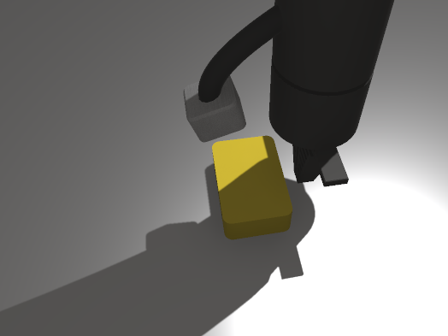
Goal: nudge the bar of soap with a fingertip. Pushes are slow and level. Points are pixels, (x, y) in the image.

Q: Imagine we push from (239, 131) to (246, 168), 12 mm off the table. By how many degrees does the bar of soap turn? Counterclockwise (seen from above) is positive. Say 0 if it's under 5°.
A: 0
